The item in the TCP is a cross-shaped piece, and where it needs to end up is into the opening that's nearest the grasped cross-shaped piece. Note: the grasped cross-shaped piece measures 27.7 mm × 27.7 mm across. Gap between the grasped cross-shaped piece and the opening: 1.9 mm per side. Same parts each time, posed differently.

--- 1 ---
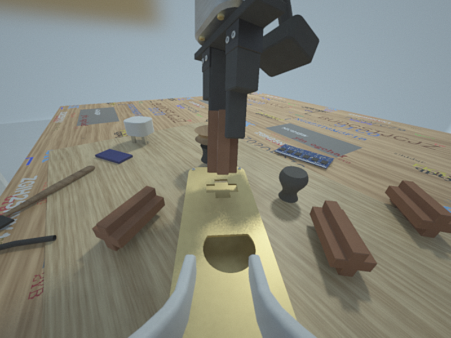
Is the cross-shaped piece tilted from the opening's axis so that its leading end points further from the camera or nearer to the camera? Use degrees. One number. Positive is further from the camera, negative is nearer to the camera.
-21
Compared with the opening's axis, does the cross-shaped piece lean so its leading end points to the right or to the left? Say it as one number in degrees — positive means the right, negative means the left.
0
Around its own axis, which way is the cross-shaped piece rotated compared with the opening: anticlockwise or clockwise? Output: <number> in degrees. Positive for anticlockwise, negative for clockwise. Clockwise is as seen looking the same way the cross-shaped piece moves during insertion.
0
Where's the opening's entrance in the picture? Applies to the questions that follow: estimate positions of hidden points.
[221, 187]

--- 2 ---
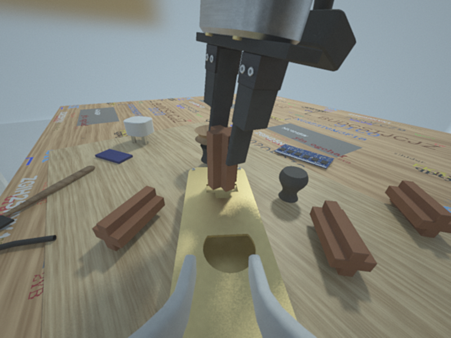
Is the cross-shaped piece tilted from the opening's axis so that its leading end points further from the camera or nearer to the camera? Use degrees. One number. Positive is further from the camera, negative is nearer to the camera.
0
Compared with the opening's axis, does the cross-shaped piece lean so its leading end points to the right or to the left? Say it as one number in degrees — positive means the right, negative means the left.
0
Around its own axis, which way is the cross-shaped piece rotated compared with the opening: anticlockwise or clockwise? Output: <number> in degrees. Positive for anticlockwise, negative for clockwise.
+28
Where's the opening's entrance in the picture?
[221, 187]

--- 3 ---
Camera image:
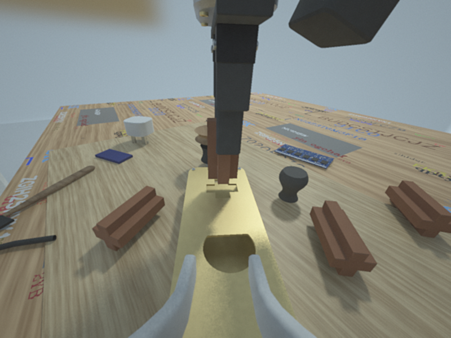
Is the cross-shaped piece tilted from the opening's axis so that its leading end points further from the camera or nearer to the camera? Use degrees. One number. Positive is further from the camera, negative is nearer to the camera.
0
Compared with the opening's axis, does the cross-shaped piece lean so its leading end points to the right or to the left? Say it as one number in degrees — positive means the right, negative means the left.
0
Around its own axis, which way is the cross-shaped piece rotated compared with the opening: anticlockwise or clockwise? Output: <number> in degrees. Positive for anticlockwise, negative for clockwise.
0
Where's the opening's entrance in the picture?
[221, 187]
